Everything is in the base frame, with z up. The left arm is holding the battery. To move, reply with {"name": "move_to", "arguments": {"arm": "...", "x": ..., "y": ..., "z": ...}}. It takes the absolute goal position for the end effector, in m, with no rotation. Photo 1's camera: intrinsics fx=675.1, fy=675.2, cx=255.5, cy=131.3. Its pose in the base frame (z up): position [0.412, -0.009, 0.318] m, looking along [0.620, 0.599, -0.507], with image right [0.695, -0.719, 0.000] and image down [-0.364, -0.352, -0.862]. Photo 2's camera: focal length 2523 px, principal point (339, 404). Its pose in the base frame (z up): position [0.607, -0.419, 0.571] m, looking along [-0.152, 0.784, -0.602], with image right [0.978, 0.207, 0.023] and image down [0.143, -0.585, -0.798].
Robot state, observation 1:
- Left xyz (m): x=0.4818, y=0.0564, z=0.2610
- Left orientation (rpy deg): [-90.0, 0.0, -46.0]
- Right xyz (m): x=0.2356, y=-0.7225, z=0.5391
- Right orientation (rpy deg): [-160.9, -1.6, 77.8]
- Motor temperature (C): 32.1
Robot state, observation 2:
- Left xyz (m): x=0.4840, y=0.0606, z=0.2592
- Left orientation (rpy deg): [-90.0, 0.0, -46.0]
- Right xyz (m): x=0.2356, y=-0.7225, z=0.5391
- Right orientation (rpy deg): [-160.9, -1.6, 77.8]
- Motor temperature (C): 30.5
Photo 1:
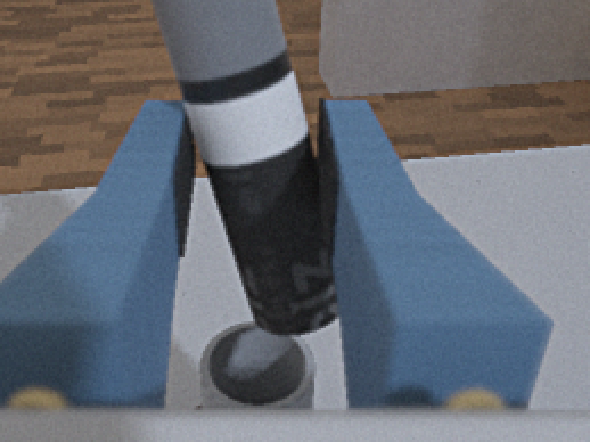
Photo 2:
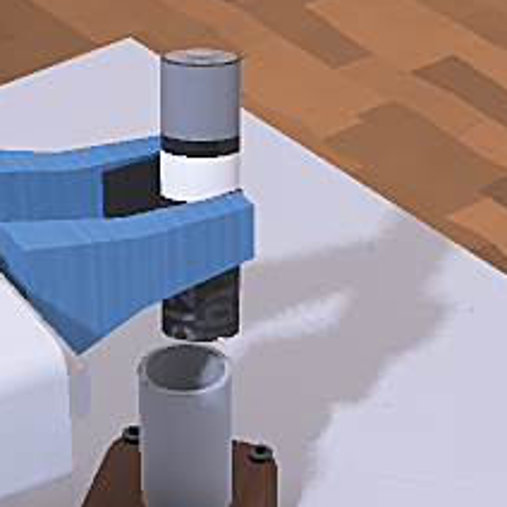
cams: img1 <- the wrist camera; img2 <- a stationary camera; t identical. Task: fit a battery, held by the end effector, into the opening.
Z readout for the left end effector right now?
0.2592
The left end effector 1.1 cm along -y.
{"name": "move_to", "arguments": {"arm": "left", "x": 0.4840, "y": 0.0496, "z": 0.2592}}
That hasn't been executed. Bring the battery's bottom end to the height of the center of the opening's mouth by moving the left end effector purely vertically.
{"name": "move_to", "arguments": {"arm": "left", "x": 0.4840, "y": 0.0606, "z": 0.2434}}
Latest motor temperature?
30.5 C
